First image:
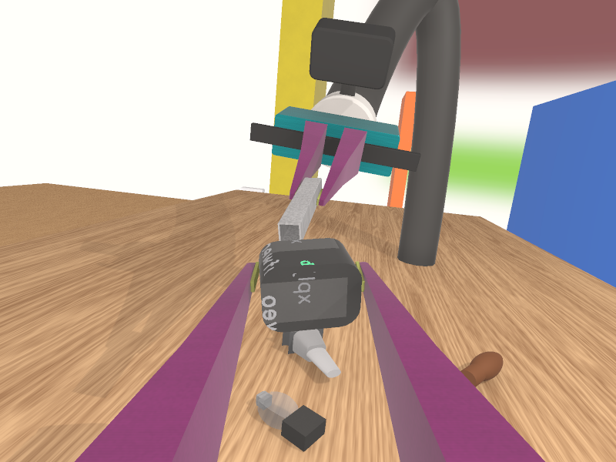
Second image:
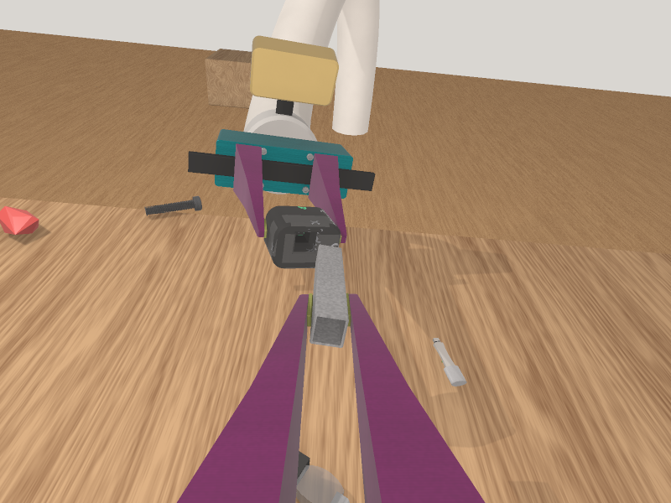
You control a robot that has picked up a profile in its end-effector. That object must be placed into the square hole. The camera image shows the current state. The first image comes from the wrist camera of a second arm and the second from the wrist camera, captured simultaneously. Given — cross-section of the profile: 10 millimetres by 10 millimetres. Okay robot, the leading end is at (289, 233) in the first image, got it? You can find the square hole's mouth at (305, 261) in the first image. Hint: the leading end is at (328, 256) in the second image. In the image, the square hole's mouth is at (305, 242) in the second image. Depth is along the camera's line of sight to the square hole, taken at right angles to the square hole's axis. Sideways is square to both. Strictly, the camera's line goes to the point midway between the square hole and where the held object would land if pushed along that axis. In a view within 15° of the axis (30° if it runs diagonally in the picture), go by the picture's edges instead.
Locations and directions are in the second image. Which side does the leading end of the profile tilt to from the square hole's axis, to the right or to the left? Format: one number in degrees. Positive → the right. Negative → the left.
12

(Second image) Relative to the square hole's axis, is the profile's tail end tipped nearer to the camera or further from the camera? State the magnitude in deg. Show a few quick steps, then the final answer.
Leading end at (328, 256)
50 mm back along its center line: (328, 313)
If it were straight, that would be at (376, 327)
The difference has a component of 31.4 px nearer to the camera
At about 2.3 px/mm, that's 31.4 / 2.3 = 13.7 mm
Its tail end leans asin(13.7 / 50) = 16° that way, so its leading end points further from the camera
Answer: Nearer, 16°

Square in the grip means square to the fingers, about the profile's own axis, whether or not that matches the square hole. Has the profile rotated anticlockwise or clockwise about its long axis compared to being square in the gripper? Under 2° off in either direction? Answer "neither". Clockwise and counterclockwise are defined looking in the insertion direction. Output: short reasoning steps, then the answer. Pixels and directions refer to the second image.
Across its leading end, its midline runs from (316, 255) to (339, 258)
Square in the fingers, that would run from (316, 257) to (340, 256)
So it's rolled about 10° clockwise
Answer: Clockwise
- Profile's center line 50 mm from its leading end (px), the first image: (309, 192)
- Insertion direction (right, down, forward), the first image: [0.14, 0.36, -0.92]
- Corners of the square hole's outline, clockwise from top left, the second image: (296, 232), (317, 233), (314, 252), (293, 252)
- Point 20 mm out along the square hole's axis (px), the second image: (317, 262)
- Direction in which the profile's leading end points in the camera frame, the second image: [-0.01, -0.35, 0.94]
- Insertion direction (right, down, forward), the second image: [-0.32, -0.46, 0.83]
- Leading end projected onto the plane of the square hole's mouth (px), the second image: (314, 236)
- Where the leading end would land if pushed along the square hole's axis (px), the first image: (295, 253)

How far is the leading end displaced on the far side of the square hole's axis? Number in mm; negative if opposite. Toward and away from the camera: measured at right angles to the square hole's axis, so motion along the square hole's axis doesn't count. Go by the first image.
-4.3

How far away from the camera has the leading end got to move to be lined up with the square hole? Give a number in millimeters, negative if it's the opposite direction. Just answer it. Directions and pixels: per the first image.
4.3
